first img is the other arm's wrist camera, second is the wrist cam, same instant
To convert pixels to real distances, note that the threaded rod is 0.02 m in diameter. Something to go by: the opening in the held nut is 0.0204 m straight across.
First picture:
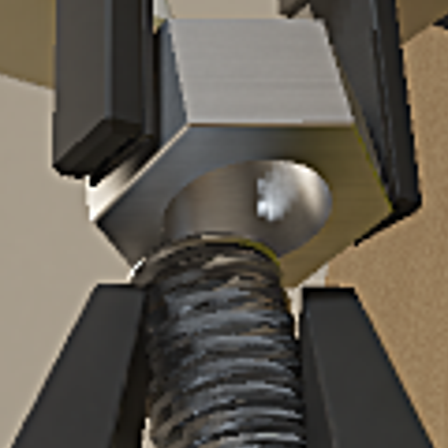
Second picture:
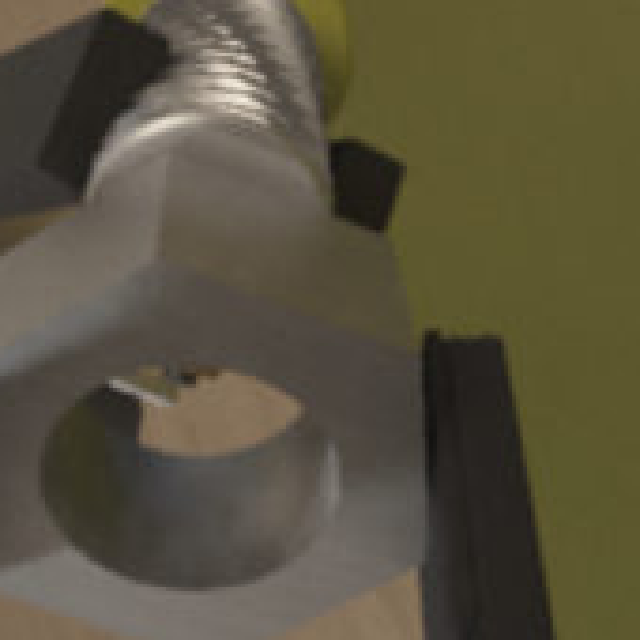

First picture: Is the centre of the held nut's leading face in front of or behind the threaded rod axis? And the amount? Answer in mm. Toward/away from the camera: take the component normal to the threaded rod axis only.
9.3 mm in front

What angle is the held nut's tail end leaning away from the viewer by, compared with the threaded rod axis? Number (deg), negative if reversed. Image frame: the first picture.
1
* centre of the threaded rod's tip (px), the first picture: (203, 274)
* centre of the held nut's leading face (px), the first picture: (247, 216)
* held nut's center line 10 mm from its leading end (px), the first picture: (233, 153)
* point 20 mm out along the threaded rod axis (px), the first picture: (178, 151)
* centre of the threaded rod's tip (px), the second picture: (207, 229)
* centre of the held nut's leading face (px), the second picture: (195, 356)
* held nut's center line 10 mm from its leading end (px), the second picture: (191, 428)
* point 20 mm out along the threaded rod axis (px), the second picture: (193, 375)
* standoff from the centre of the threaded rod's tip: 0.6 mm
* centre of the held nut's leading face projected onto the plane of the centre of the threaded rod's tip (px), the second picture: (196, 351)
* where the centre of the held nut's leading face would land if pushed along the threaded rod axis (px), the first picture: (248, 221)
